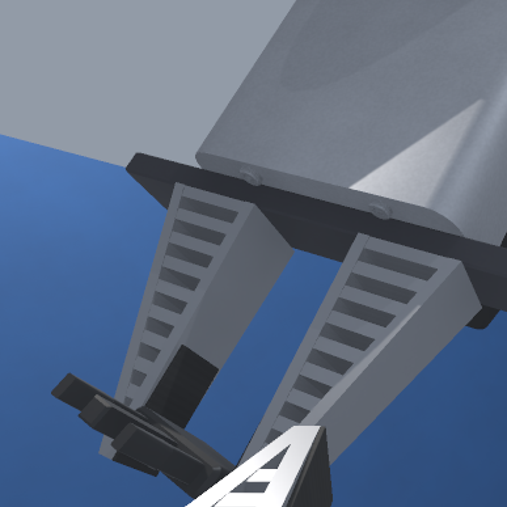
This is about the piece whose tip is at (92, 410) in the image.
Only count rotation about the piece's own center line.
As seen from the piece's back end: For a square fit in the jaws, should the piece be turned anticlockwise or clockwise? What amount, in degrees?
Clockwise, 10 deg

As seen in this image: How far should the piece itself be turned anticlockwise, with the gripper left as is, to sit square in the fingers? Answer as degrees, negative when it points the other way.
10
